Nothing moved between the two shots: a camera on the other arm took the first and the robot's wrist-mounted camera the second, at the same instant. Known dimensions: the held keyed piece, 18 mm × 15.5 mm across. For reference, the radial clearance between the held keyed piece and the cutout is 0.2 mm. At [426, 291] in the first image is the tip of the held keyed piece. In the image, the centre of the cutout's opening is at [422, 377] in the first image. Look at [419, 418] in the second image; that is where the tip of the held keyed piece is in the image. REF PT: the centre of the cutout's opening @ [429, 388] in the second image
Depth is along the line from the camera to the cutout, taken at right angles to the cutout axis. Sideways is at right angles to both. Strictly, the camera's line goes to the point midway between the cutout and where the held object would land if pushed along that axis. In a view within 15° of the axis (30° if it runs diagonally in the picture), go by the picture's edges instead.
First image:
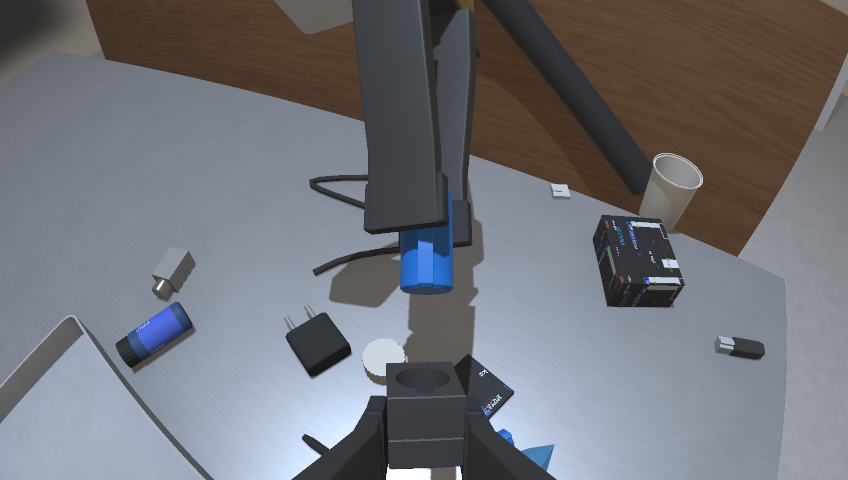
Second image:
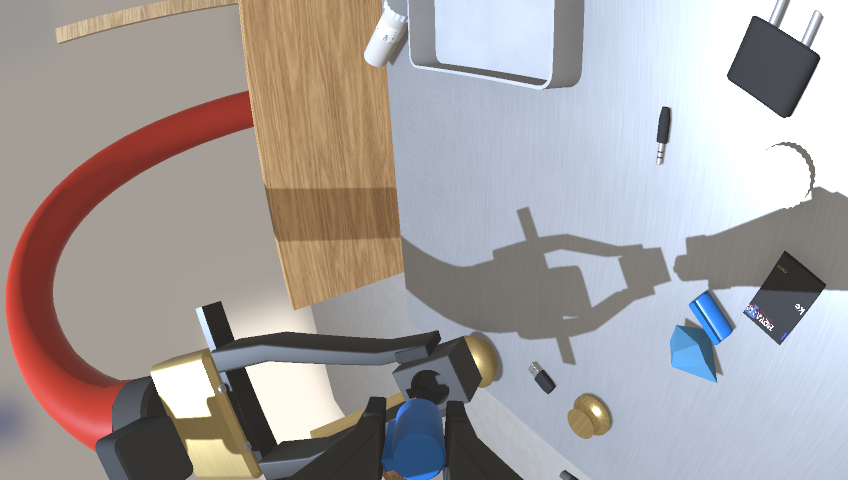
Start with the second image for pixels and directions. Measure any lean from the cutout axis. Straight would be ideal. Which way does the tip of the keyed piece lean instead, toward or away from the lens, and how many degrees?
Away from the lens, 17°
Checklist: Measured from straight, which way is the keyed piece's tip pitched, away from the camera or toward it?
The tip is pitched 17° away from the camera.
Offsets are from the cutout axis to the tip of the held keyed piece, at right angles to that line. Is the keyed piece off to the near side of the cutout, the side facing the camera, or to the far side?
near
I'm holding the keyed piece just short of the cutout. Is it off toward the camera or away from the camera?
It's off toward the camera.
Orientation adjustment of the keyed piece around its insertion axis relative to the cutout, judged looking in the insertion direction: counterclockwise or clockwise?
counterclockwise
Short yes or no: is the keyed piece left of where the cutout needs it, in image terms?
No
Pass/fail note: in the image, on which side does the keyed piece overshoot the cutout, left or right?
Right
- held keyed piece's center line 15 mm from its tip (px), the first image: [426, 241]
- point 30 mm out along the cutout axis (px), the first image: [423, 277]
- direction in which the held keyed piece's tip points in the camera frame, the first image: [0.00, 0.97, -0.26]
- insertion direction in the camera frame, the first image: [-0.01, 1.00, 0.09]
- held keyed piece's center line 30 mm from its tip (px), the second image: [418, 459]
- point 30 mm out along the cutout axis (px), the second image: [401, 424]
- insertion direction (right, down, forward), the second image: [0.33, -0.12, 0.94]
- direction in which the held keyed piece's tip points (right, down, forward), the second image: [0.00, 0.01, 1.00]
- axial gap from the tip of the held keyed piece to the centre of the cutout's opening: 25.0 mm
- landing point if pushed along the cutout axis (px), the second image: [441, 388]
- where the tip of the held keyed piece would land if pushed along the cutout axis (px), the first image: [426, 372]
